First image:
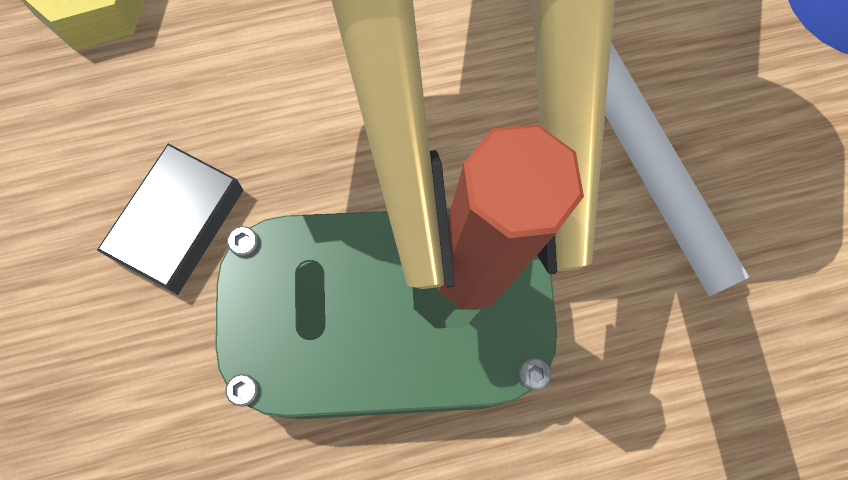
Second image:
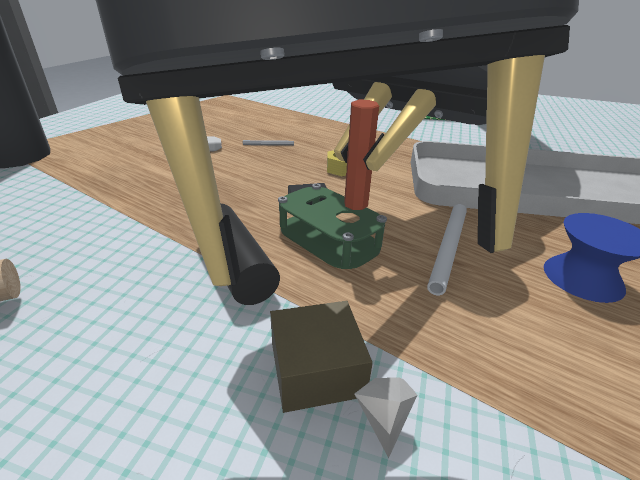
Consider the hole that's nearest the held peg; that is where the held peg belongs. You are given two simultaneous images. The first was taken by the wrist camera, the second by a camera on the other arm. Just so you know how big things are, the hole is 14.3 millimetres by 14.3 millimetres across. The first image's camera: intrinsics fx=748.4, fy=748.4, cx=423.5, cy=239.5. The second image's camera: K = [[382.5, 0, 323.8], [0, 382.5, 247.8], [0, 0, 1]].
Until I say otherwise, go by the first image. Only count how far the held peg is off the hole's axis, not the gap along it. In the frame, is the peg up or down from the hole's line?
It's up from the line in the frame.
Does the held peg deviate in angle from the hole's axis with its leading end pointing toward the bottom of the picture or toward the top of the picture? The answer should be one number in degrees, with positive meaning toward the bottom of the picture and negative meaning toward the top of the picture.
-1
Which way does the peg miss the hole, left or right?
right
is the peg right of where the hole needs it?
yes
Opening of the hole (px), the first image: (448, 292)
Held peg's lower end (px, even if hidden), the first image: (471, 274)
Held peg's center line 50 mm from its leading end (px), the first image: (513, 198)
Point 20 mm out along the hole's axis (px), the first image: (455, 271)
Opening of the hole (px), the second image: (348, 216)
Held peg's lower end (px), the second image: (356, 204)
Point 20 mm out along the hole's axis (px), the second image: (350, 186)
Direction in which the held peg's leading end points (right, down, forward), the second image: [-0.03, 0.80, 0.59]
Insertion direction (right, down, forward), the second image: [-0.04, 0.82, 0.57]
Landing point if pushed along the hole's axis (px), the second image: (354, 218)
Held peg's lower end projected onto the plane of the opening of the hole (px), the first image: (467, 283)
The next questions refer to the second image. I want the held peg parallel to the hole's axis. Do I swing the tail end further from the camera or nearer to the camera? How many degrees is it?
Further, 1 deg
